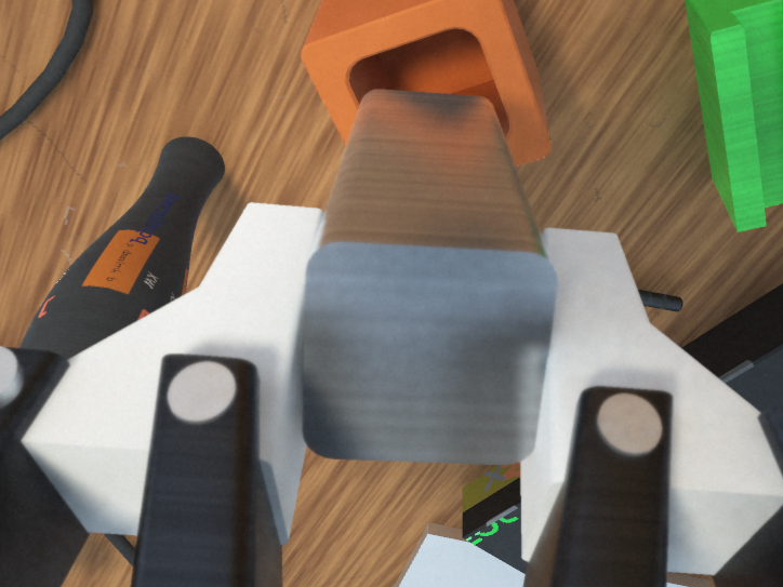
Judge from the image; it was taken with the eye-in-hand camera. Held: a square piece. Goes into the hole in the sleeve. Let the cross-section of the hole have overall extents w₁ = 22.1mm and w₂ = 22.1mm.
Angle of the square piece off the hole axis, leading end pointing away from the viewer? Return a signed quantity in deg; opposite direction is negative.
16
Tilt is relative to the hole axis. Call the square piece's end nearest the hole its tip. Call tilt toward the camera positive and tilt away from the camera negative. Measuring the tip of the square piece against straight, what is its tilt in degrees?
-16°
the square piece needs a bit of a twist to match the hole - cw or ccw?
ccw
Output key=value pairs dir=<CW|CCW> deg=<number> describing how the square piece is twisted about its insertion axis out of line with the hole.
dir=CW deg=25
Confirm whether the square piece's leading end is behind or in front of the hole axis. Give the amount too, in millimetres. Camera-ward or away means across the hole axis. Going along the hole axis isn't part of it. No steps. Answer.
0 mm
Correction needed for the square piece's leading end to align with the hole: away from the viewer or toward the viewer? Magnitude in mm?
0 mm
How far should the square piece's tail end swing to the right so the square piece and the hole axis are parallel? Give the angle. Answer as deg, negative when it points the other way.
-1
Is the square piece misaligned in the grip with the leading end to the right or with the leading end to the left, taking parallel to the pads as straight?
Left
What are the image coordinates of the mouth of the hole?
[430, 104]
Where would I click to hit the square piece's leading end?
[424, 157]
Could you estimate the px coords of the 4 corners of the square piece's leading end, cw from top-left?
[360, 87], [496, 97], [485, 223], [355, 215]
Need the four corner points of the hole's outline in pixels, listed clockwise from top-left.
[340, 67], [472, 23], [516, 140], [394, 177]
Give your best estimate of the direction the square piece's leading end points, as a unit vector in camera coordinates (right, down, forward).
[-0.05, -0.31, 0.95]
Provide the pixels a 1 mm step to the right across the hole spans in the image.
6.2
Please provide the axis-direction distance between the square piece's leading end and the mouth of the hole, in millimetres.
16
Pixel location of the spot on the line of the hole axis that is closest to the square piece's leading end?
[427, 157]
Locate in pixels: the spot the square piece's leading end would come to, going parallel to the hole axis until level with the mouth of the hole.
[428, 105]
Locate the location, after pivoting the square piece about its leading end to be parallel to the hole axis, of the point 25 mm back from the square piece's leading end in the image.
[416, 267]
